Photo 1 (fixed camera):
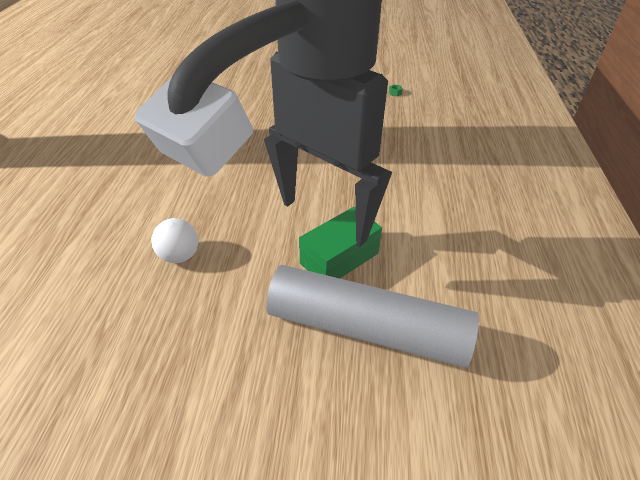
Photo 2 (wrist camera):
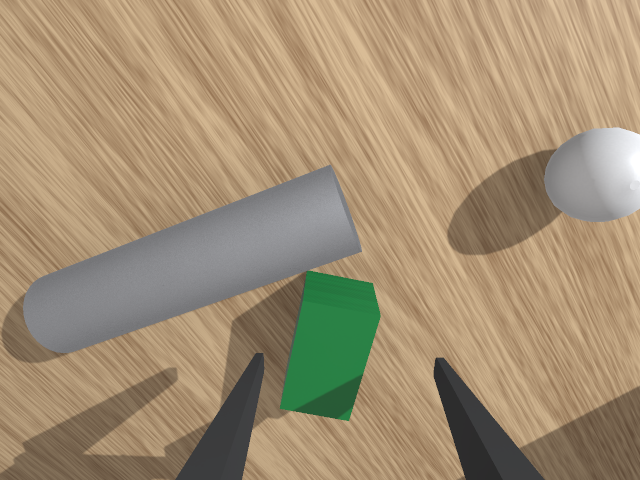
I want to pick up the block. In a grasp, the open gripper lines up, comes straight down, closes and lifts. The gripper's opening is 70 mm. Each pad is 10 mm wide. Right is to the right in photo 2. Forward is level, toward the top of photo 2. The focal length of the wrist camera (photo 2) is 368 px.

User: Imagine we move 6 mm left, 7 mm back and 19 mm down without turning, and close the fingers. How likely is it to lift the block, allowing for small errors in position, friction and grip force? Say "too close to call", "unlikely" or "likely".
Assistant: likely

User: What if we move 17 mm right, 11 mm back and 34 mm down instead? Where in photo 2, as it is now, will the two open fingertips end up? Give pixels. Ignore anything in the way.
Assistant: (309, 335) and (447, 339)

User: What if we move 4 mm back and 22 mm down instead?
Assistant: (272, 337) and (421, 341)

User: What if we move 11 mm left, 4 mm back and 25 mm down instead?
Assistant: (251, 333) and (397, 336)

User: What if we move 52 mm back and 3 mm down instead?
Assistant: (270, 447) and (420, 452)
